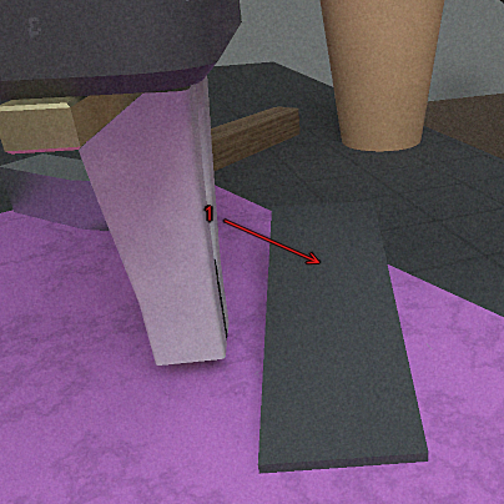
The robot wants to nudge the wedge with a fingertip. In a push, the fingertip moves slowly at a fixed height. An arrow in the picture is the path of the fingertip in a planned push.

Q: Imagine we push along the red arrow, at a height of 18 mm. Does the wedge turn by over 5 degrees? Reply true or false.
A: true
